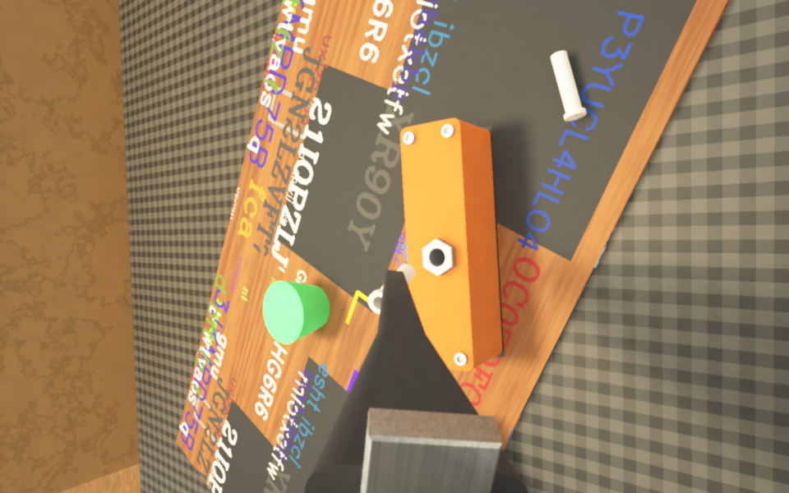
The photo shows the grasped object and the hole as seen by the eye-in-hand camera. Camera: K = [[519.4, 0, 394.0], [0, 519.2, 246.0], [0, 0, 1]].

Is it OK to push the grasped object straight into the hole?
Not yet. Tilt the grasped object's rear end 20 deg toward the top of the picture and 7 deg to the far side, pivoting on its leading end. Move the grasped object 4.3 mm toward the top of the picture and 2.0 mm to the near side. Then guide it straight in.
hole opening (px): (436, 257)
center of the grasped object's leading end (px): (407, 271)
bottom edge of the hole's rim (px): (437, 266)
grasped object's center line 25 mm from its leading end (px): (383, 298)
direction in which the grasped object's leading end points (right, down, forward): [0.37, -0.36, 0.86]
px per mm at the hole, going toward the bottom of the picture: 2.2
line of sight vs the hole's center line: 29 deg
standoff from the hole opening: 22.6 mm
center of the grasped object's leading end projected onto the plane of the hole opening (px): (434, 267)
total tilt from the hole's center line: 21 deg
